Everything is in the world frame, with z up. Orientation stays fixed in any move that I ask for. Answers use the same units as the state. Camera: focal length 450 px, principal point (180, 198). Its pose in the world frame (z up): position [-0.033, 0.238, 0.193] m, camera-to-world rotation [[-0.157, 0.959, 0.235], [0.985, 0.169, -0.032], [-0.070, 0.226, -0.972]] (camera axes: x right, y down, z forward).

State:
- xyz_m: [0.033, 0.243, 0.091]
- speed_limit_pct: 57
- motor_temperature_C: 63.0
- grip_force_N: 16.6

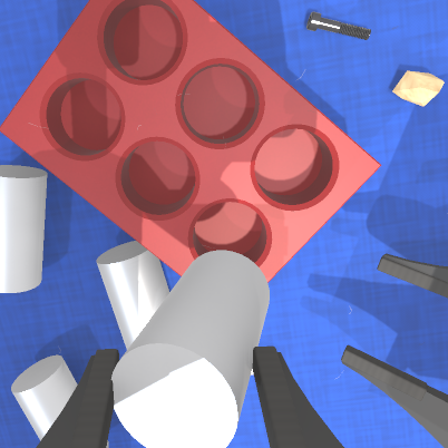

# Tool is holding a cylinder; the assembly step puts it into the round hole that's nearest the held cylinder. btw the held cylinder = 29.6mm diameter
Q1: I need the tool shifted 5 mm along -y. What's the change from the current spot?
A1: [0.000, -0.005, 0.000]
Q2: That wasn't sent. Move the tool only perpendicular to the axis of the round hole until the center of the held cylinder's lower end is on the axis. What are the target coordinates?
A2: [0.027, 0.245, 0.091]
